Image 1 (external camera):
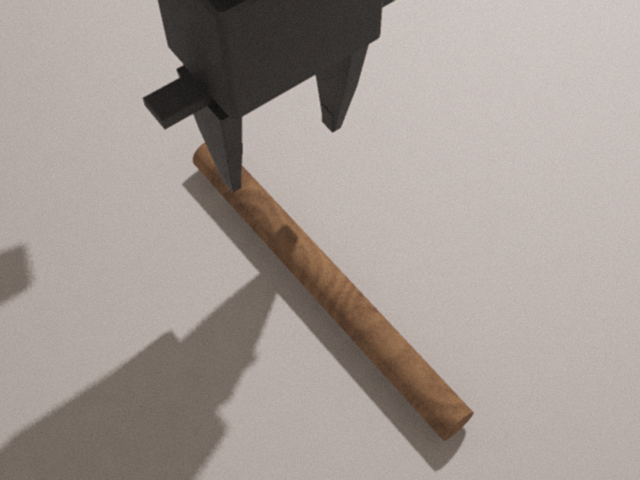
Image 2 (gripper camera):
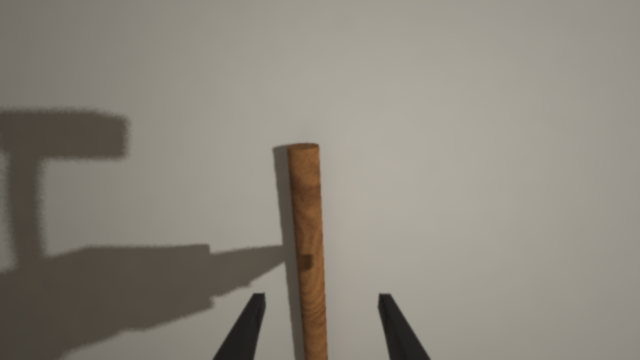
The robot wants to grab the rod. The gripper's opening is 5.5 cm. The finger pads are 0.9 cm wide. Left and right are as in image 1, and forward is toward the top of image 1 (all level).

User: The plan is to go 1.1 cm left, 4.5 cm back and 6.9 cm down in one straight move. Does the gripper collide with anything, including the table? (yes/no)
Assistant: yes
